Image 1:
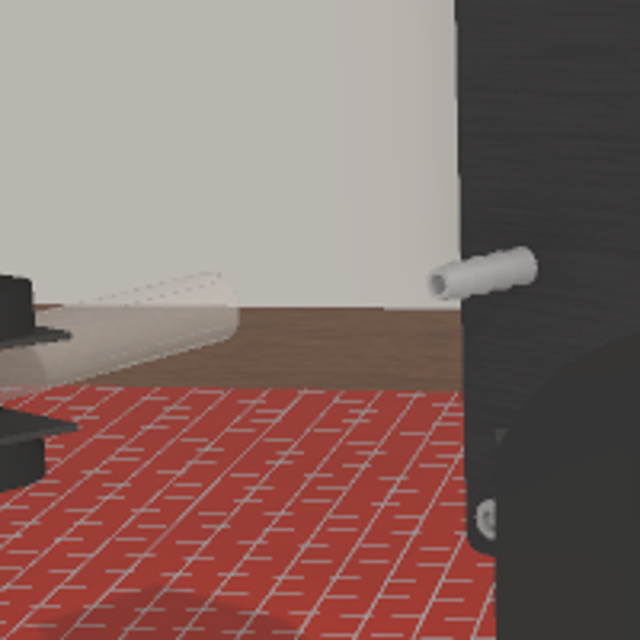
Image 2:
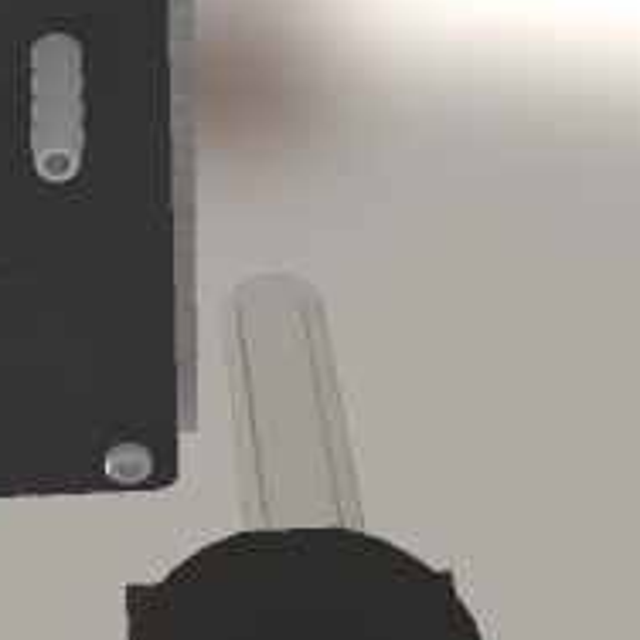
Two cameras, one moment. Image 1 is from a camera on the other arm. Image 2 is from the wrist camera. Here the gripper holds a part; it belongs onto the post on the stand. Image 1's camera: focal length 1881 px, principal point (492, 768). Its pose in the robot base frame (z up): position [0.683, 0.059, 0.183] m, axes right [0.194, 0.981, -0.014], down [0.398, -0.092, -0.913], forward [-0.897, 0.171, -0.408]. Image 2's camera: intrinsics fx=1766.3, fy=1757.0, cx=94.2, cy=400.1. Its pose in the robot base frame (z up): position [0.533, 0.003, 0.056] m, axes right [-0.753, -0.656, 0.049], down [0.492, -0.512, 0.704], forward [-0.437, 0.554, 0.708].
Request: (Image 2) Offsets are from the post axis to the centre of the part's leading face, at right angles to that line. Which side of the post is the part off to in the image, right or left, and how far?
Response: Right, 15.8 mm

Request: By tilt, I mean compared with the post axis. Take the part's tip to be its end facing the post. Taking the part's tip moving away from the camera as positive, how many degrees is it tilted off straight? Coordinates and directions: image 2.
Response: 2.1°
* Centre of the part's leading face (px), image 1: (216, 305)
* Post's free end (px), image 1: (438, 284)
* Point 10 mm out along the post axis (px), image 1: (380, 297)
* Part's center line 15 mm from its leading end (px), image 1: (115, 331)
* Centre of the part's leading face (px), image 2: (271, 312)
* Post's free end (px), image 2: (57, 164)
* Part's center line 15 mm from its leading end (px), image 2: (292, 454)
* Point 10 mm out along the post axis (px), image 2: (58, 242)
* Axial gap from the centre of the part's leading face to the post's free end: 20.5 mm
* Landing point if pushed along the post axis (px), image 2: (248, 145)
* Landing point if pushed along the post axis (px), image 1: (339, 280)

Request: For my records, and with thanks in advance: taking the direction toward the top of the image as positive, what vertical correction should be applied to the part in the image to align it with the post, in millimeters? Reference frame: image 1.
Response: -2.9 mm

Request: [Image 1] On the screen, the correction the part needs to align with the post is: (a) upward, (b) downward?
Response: (b) downward
